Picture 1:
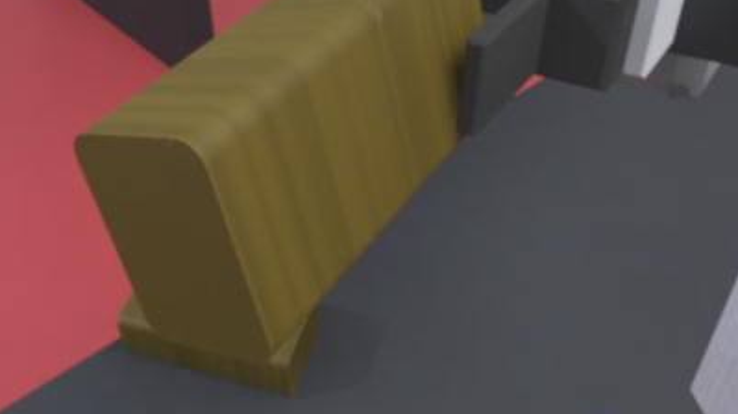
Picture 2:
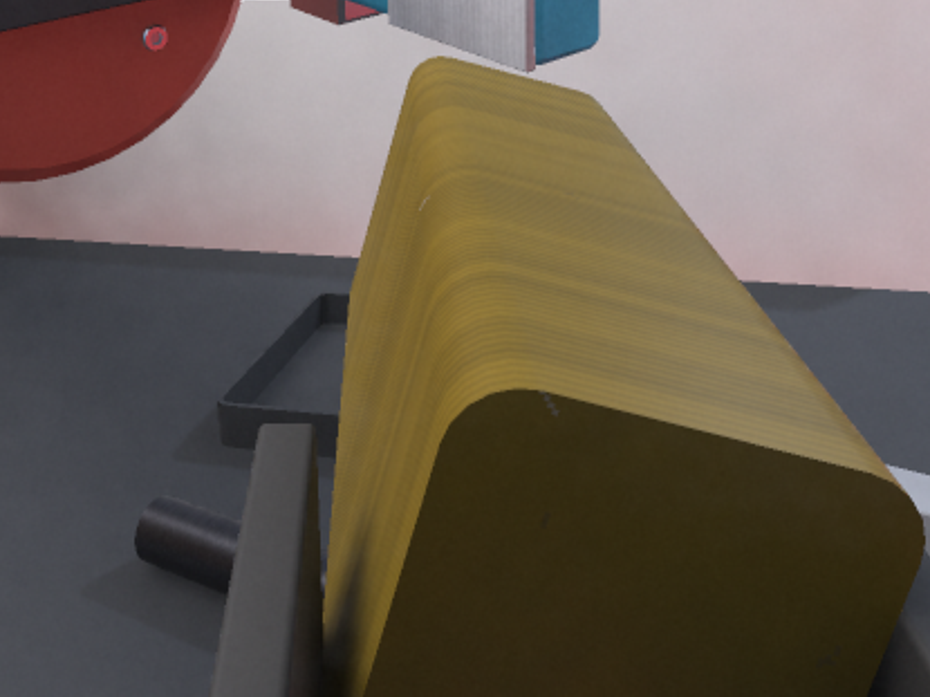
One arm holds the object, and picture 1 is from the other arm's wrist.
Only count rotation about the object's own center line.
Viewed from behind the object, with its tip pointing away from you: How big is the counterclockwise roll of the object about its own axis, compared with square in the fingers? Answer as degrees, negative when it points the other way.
-16
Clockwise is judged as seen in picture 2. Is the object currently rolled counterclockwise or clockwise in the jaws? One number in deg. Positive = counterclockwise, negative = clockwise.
-16
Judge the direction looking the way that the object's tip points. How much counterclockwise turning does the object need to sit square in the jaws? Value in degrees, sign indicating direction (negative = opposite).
16
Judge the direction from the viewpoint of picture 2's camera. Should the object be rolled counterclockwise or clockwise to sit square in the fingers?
Counterclockwise
